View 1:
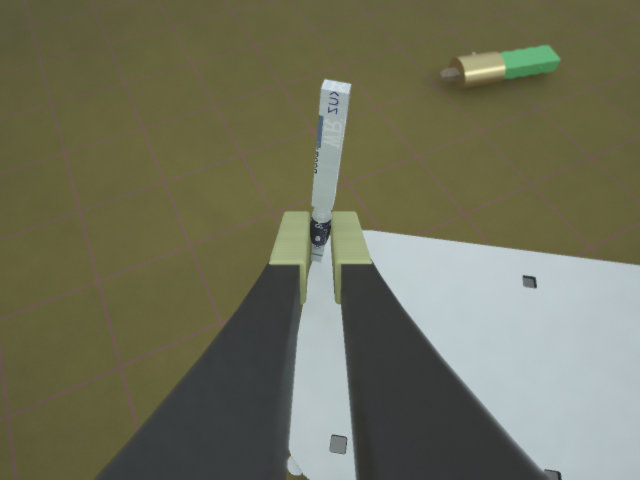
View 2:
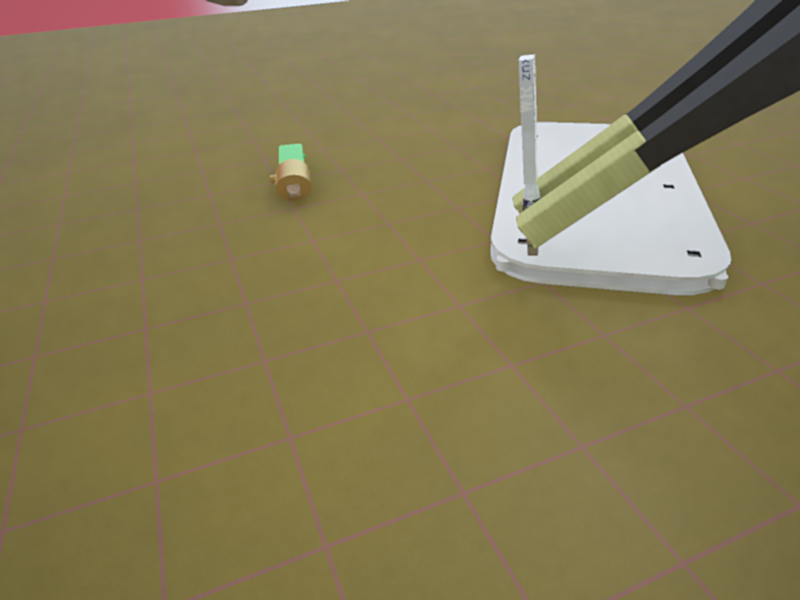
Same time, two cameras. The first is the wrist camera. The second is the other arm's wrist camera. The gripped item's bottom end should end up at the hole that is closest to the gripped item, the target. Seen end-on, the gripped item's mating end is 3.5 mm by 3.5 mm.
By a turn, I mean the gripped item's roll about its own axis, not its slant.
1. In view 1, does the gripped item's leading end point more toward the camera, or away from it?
Away
